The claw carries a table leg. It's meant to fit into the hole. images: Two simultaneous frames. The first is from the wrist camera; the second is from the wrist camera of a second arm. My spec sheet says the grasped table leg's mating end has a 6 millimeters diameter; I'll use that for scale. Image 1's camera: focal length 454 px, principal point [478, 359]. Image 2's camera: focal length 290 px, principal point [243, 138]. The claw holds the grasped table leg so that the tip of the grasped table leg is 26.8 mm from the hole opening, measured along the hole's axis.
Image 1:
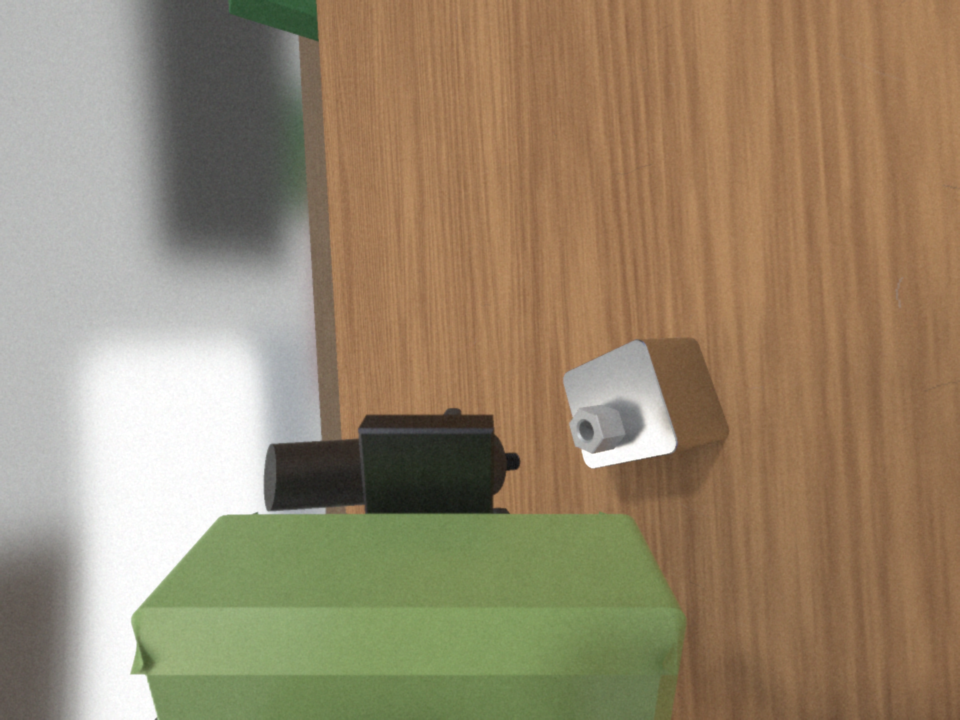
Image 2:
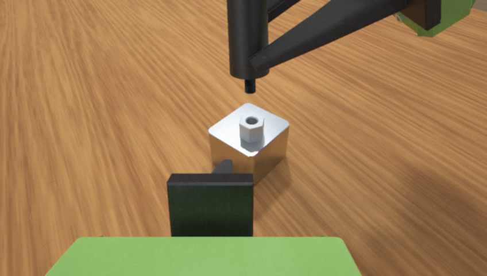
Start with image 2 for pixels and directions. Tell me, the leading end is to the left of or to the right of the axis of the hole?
Left
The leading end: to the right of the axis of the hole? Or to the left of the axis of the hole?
Left
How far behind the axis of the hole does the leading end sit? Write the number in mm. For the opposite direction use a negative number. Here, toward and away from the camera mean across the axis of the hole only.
-9
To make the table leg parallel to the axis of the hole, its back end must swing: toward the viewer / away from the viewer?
Toward
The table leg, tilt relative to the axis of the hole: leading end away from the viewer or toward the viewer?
Toward
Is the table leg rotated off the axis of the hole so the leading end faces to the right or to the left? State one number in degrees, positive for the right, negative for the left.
2.2
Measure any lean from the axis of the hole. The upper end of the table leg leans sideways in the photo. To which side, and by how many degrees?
Left, 2.2°
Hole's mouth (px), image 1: [584, 430]
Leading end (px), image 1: [515, 461]
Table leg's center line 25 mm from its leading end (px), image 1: [450, 465]
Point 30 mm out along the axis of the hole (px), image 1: [516, 443]
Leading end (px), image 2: [250, 91]
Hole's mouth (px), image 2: [251, 120]
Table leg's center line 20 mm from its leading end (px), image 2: [248, 54]
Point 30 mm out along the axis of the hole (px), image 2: [252, 77]
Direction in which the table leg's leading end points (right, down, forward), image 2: [0.05, 0.82, 0.58]
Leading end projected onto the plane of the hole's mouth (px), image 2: [250, 130]
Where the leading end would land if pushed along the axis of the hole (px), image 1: [574, 448]
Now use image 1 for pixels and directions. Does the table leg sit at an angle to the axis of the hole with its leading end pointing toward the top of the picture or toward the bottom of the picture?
Down
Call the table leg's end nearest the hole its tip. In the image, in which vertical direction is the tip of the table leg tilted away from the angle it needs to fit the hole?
Down
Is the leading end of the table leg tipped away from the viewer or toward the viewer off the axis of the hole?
Away
